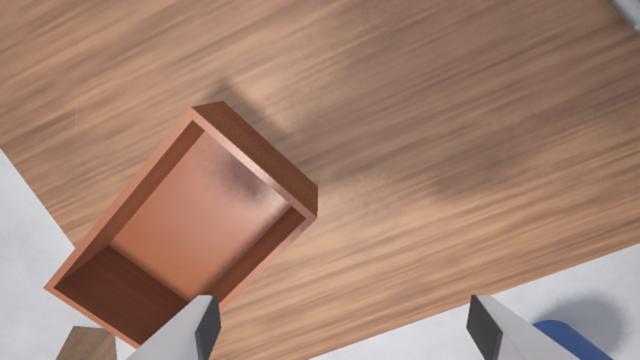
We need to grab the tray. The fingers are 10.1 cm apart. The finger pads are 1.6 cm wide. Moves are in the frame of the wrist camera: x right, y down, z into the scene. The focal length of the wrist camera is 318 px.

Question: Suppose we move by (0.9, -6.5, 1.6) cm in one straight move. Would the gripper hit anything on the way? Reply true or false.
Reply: false

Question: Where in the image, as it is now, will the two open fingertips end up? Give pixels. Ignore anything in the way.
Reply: (251, 153) and (472, 153)

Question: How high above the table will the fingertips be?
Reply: 5.8 cm

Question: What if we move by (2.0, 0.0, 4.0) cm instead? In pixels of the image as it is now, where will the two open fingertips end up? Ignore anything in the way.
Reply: (280, 280) and (470, 280)

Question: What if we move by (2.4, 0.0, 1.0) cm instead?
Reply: (281, 301) and (511, 301)
